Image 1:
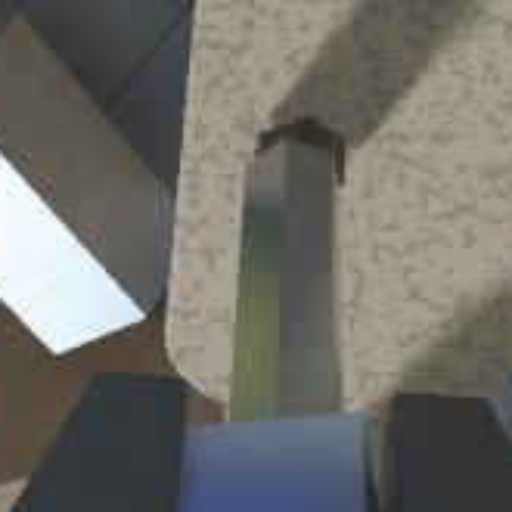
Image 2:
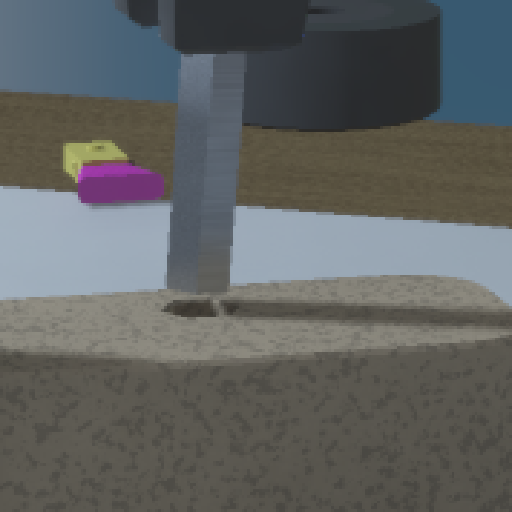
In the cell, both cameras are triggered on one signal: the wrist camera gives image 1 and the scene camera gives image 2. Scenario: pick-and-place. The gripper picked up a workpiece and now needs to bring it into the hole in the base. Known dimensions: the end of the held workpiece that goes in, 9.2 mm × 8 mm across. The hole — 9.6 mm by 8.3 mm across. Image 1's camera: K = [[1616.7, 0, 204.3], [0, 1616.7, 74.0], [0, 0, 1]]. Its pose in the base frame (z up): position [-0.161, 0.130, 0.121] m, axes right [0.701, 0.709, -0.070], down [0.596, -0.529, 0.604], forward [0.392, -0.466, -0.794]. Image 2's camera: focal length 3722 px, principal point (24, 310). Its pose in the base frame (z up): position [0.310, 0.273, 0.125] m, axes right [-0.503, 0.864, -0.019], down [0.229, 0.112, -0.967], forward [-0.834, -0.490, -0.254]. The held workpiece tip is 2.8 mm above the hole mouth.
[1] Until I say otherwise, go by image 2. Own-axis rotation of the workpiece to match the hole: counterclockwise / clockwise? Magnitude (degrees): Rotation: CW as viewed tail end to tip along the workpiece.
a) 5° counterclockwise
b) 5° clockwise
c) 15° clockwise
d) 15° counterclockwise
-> c
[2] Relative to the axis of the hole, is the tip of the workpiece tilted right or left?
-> Left
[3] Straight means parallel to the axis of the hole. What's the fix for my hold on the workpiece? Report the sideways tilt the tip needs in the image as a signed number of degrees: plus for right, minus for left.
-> 4°
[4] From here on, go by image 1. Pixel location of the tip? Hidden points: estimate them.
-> (292, 179)
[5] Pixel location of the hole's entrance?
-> (302, 159)
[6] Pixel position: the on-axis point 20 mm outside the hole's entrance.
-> (297, 314)
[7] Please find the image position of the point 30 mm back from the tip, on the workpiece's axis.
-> (286, 414)
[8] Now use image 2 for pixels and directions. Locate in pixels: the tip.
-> (197, 285)
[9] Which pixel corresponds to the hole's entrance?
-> (200, 308)
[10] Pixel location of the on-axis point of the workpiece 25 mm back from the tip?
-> (211, 91)
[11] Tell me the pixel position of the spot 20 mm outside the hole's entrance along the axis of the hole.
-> (199, 153)
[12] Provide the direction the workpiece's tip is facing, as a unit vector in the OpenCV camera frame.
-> [-0.06, 0.97, 0.24]
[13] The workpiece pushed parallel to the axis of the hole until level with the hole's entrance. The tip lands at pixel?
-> (197, 306)
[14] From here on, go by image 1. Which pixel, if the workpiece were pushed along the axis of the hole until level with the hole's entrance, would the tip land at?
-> (293, 159)
